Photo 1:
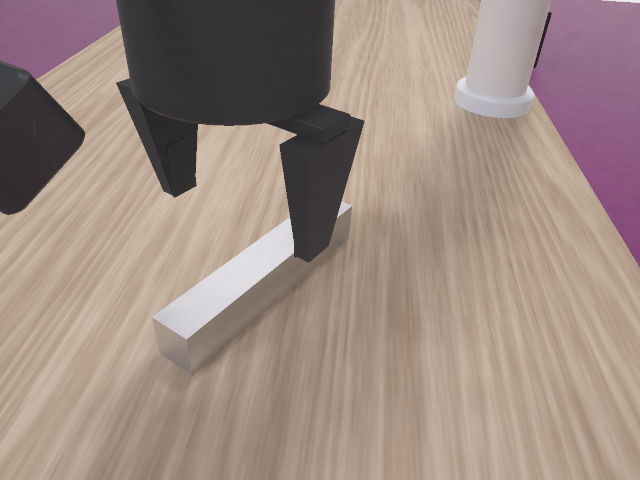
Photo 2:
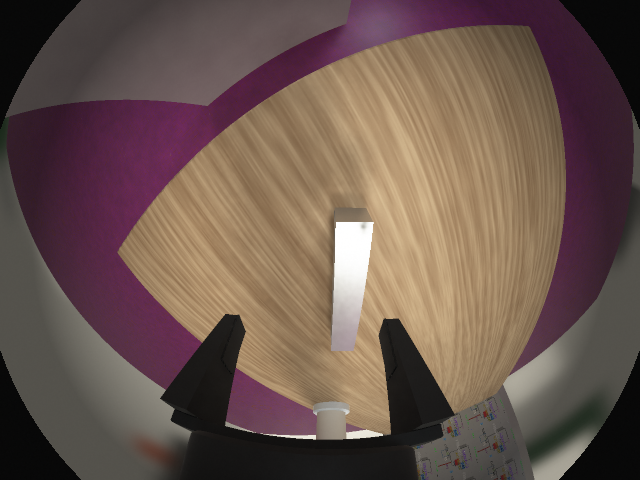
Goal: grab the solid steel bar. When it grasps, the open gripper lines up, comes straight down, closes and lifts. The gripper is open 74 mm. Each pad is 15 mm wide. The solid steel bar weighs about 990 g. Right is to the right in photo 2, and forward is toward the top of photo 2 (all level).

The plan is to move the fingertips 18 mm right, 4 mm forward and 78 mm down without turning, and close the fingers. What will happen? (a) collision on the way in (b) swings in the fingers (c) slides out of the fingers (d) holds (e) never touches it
b

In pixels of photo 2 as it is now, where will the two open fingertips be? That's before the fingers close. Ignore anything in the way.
(292, 245) and (382, 246)

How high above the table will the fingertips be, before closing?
18 mm

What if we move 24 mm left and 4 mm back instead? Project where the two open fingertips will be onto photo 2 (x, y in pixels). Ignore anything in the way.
(207, 322) and (334, 333)

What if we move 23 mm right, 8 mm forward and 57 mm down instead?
(294, 256) and (396, 256)
